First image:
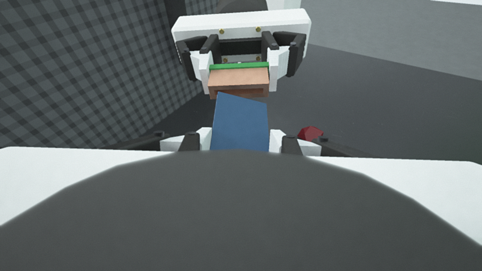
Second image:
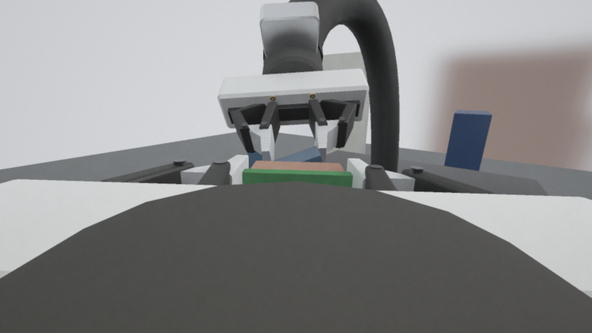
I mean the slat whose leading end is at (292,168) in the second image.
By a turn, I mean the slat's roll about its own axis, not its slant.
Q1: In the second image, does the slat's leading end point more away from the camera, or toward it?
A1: toward
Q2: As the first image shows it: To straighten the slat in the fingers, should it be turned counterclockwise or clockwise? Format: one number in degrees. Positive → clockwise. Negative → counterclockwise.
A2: -16.2
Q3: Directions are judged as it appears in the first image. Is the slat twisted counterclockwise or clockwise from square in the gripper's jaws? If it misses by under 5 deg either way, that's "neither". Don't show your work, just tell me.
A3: clockwise
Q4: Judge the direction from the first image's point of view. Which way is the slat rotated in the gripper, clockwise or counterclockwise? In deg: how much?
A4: clockwise, 16.2 deg
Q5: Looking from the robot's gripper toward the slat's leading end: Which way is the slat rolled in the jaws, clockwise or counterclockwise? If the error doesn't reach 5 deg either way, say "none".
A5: clockwise
